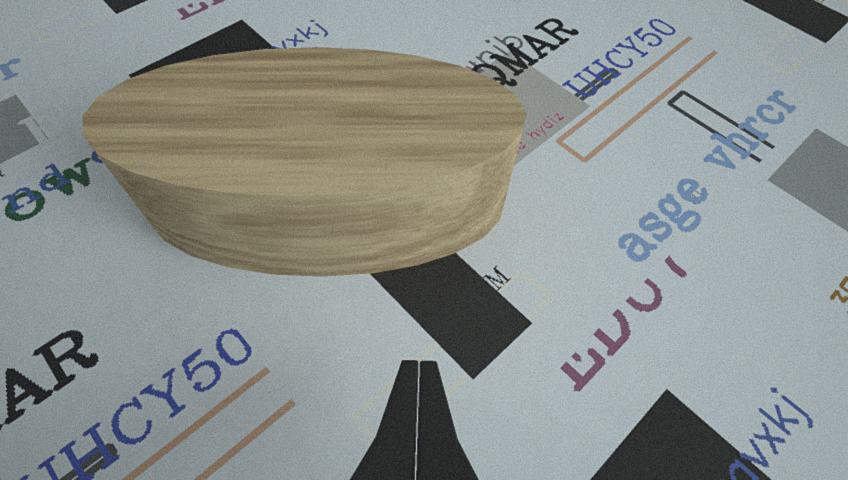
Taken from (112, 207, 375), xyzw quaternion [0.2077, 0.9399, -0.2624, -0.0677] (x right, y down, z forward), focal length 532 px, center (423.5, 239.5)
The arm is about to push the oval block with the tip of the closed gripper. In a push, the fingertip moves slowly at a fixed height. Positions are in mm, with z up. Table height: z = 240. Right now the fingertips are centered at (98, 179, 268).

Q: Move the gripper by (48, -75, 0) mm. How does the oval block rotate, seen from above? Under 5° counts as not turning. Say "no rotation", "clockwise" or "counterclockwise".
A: no rotation

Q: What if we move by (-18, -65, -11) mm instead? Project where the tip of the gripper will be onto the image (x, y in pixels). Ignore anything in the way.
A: (380, 160)
